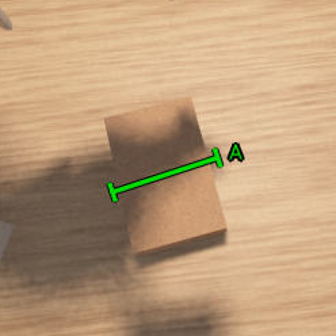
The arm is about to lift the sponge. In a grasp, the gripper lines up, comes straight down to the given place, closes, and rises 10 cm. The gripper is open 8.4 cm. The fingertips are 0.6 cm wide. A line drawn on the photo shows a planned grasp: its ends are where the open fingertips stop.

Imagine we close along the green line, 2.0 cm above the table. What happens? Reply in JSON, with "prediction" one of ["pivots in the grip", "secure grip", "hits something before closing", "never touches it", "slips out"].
{"prediction": "secure grip"}
